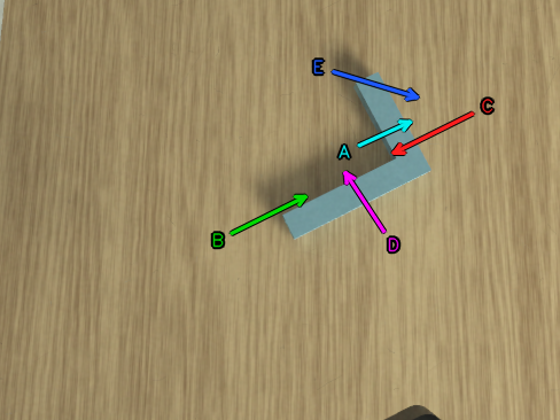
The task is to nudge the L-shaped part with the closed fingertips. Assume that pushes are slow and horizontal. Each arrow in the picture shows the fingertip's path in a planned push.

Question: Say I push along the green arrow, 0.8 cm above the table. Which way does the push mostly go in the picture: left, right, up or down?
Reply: right

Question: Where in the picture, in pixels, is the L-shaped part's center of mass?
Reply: (367, 165)

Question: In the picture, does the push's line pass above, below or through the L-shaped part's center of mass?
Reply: Through it

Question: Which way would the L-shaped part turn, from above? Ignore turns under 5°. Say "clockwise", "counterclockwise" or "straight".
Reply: straight
